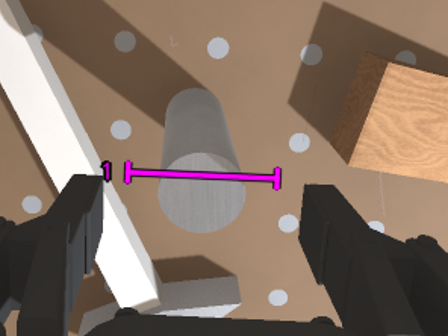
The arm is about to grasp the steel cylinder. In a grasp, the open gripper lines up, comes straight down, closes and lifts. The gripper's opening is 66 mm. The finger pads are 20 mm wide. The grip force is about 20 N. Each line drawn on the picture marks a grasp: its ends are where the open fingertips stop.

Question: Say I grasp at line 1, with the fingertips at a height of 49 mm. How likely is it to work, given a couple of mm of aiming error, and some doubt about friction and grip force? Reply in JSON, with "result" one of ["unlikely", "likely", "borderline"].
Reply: {"result": "likely"}
